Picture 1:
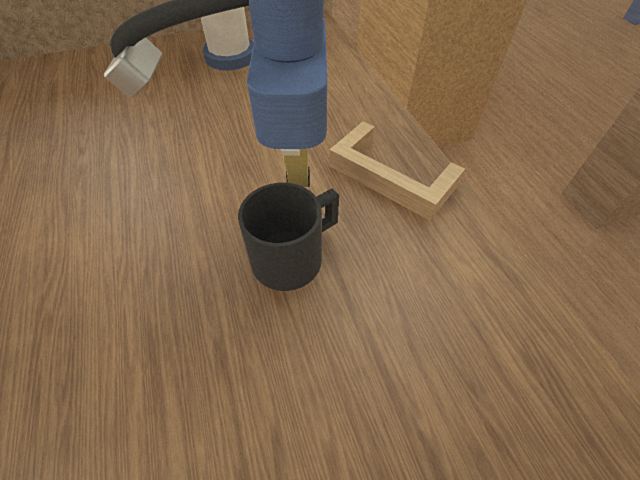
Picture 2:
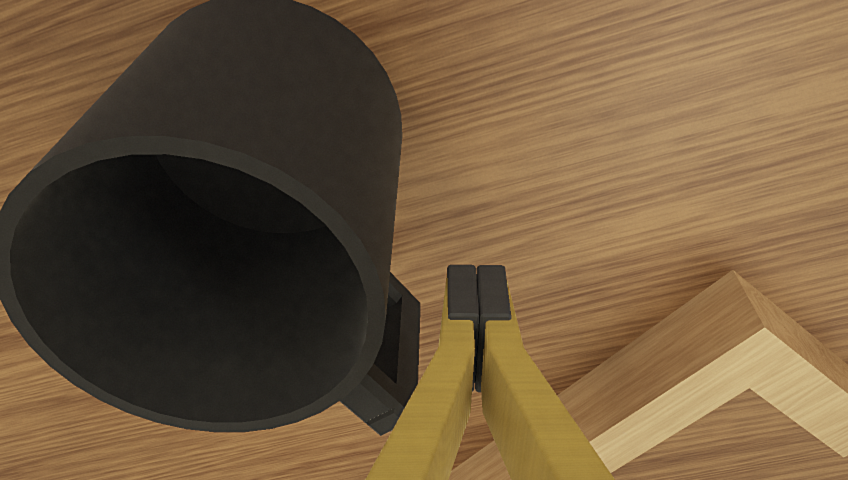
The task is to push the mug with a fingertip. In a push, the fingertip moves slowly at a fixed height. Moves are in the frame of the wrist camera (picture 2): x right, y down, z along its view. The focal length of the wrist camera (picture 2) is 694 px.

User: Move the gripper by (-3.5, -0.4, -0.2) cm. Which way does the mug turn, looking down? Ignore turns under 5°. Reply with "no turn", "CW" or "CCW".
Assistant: no turn
